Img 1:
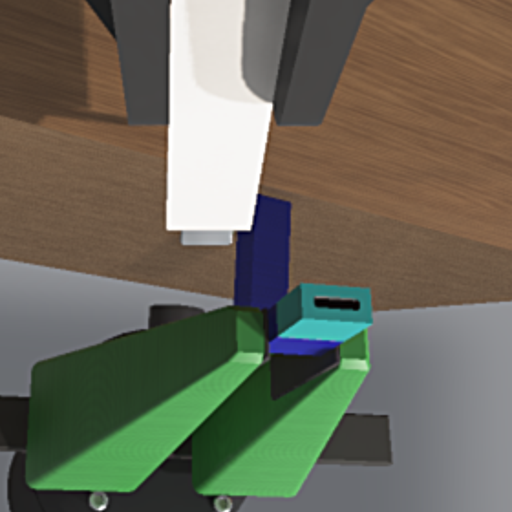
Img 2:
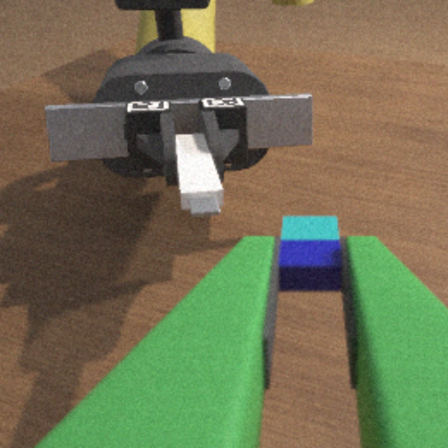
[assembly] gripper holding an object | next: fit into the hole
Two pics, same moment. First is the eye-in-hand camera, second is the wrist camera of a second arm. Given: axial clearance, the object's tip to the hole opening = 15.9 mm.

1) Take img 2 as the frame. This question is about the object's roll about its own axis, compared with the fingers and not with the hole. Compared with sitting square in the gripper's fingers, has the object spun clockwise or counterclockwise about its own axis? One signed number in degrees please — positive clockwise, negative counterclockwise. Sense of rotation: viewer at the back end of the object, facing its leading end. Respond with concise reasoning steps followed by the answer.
Across its leading end, its midline runs from [190, 215] to [220, 213]
Square in the fingers, that would run from [190, 215] to [220, 213]
So it's rolled about 0°
Final answer: 0
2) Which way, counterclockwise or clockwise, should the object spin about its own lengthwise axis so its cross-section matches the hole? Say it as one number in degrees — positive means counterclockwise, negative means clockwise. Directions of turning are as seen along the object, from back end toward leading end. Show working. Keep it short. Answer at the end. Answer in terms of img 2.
Across its leading end, its midline runs from [190, 215] to [220, 213]
Matched to the hole, that would run from [190, 215] to [220, 213]
So it's rolled about 0°
Final answer: 0
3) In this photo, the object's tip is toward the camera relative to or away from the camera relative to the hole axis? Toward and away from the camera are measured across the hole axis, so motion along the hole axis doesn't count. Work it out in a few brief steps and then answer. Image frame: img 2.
Img 2: leading end at [205, 214], hole at [310, 228]
Img 1: leading end at [205, 241], hole at [337, 303]
Let g be the gap along the axis, d the offset away from img 2's camera, and s the offset to the right in img 2
s ≈ -25.6 mm
In img 2 it looks 3.6 mm out along the axis: 0.41 g - 0.89 d - 0.2 s = 3.6
In img 1 it looks -10.4 mm out along the axis: 0.47 g + 0.35 d + 0.81 s = -10.4
Solving: g = 15.4 mm, d = 8.8 mm
Final answer: Away
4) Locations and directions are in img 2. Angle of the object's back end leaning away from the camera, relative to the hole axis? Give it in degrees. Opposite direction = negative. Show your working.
Leading end at [205, 214]
50 mm back along its center line: [193, 160]
If it were straight, that would be at [229, 156]
The difference has a component of 9.7 px away from the camera
At about 2.83 px/mm, that's 9.7 / 2.83 = 3.4 mm
Its back end leans asin(3.4 / 50) = 4° that way, so its leading end points toward the camera
Final answer: +4
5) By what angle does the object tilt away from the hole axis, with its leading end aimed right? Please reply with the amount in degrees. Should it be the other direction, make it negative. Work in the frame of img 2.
+13
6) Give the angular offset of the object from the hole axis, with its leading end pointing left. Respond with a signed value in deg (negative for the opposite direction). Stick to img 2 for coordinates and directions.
-13
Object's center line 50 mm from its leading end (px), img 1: [221, 74]
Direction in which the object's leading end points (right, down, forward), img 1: [0.00, 0.43, 0.90]
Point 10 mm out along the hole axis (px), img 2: [310, 211]
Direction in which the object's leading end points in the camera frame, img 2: [0.24, 0.27, -0.93]
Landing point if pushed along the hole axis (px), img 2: [194, 240]
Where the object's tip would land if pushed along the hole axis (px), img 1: [179, 272]
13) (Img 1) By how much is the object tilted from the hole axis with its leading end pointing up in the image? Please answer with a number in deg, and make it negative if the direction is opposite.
-1
